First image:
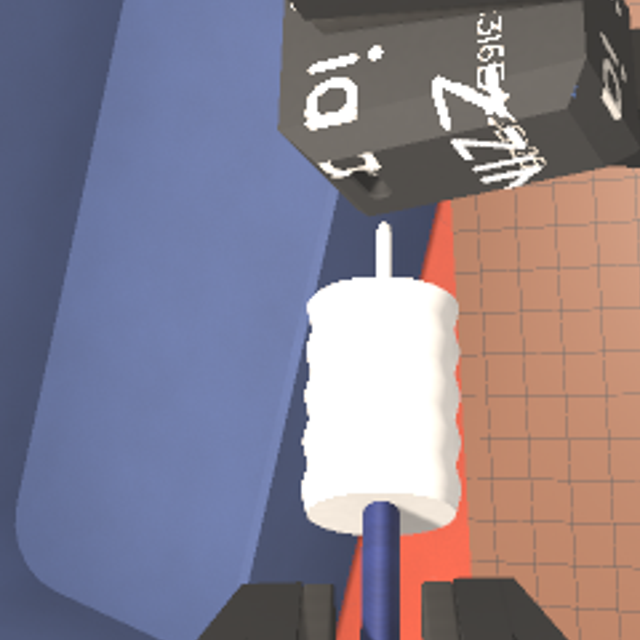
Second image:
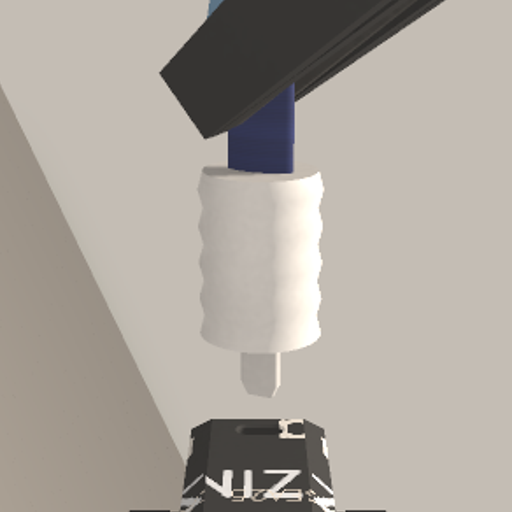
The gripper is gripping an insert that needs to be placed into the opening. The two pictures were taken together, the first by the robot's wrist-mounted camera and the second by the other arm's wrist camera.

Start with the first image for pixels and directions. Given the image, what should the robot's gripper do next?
Twist the insert 24.6° anticlockwise, as seen from its tail end. Shift the insert 1.1 mm to the left and 0.5 mm further from the camera. Then guide it straight in.
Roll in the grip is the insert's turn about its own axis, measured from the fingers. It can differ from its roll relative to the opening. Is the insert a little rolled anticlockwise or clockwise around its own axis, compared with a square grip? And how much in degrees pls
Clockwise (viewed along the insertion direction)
0.0°
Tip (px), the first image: x=384, y=231
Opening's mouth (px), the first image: x=370, y=183
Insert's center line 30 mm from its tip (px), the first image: x=380, y=617
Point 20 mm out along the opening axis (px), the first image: x=366, y=420
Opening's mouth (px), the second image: x=260, y=429
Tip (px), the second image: x=260, y=394
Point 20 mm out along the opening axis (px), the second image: x=260, y=241
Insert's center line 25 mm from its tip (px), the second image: x=260, y=145
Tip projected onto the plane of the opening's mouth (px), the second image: x=260, y=435
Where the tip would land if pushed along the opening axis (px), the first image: x=384, y=180
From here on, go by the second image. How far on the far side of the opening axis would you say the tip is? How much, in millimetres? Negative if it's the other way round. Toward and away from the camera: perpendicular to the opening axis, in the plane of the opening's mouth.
-1.3
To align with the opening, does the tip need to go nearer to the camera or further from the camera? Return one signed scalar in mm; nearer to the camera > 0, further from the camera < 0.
-1.3
